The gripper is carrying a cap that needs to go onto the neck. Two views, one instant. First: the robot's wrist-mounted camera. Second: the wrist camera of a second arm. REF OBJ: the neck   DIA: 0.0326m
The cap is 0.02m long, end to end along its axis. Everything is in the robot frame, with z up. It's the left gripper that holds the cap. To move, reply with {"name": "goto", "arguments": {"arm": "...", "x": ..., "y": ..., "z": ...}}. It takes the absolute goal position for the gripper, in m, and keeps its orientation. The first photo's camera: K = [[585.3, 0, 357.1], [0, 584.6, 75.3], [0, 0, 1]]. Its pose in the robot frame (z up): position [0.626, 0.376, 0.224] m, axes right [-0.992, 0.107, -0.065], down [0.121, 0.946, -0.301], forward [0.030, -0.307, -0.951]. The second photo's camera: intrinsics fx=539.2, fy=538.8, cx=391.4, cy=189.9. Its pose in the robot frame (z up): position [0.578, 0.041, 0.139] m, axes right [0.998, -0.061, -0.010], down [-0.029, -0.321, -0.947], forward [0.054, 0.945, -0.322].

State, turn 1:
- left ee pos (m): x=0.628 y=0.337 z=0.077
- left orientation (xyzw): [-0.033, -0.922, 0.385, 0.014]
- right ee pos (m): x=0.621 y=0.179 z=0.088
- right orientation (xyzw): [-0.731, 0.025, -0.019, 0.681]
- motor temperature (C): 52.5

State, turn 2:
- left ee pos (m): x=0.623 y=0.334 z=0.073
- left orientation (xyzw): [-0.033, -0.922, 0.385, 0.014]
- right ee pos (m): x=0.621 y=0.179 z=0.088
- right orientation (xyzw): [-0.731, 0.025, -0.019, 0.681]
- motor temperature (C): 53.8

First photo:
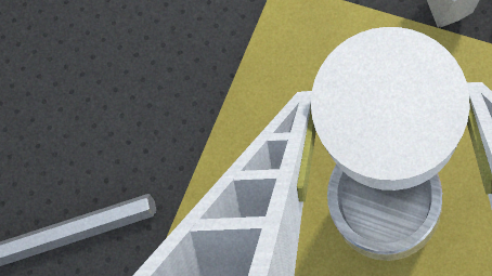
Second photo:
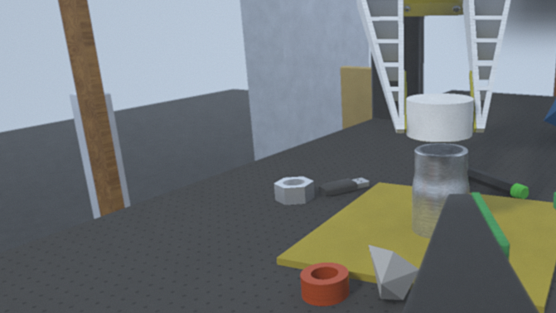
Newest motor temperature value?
53.8 C
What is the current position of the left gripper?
x=0.623 y=0.334 z=0.073
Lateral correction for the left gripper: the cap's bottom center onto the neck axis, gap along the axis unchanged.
{"name": "goto", "arguments": {"arm": "left", "x": 0.627, "y": 0.352, "z": 0.073}}
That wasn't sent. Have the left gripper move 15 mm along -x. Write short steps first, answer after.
Now at x=0.623 y=0.334 z=0.073
Move by x=-0.015 y=0.000 z=0.000
x: 0.623 - 0.015 = 0.608
y: 0.334 + 0.000 = 0.334
z: 0.073 + 0.000 = 0.073
So: {"name": "goto", "arguments": {"arm": "left", "x": 0.608, "y": 0.334, "z": 0.073}}
